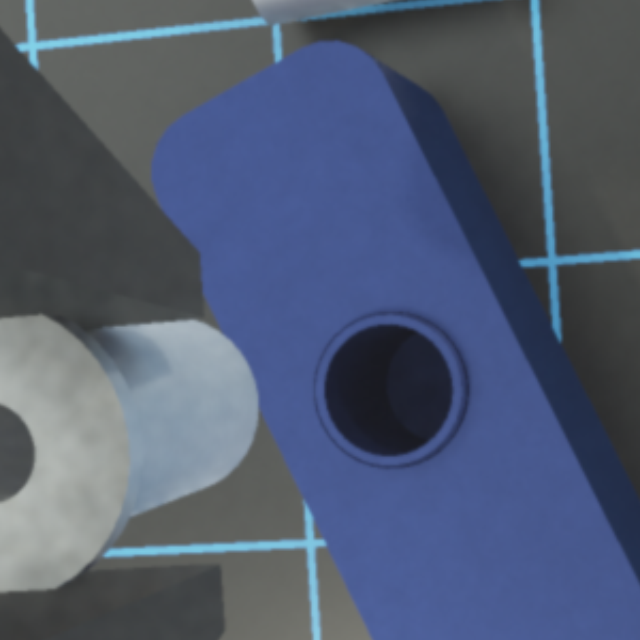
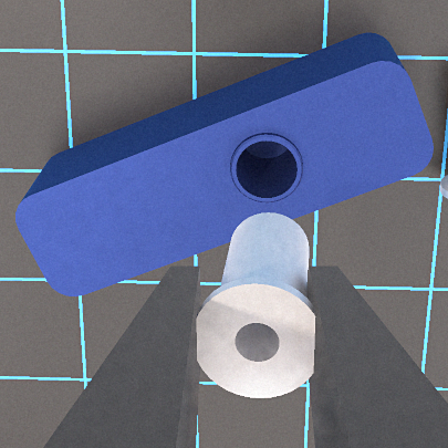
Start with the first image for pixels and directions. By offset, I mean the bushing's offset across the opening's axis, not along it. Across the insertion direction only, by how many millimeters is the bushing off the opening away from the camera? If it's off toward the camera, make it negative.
+4.3 mm

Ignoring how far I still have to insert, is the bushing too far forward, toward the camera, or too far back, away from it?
It's too far back.

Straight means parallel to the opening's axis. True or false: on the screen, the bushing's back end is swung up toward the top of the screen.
False

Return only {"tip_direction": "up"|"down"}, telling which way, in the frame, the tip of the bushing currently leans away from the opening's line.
{"tip_direction": "up"}
